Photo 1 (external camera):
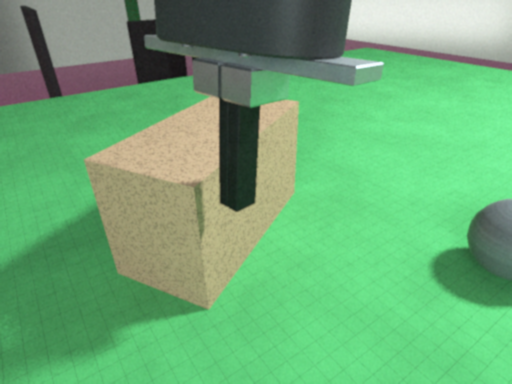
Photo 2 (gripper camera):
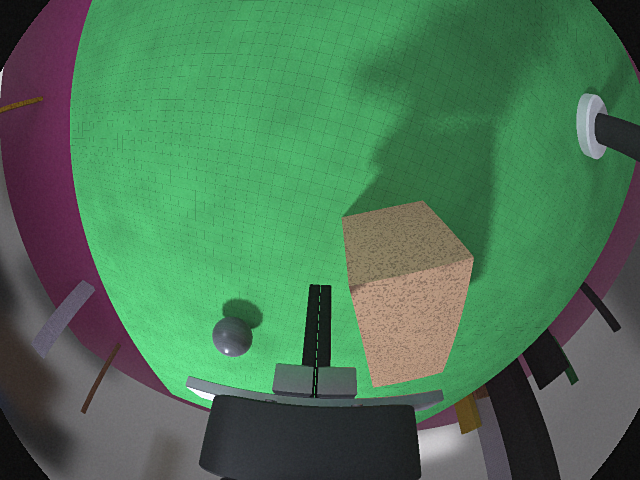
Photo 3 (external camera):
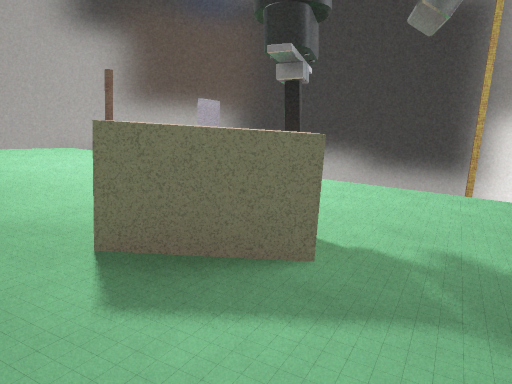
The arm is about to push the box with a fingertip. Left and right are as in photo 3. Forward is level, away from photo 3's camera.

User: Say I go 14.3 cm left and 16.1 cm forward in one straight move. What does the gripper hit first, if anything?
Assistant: Nothing
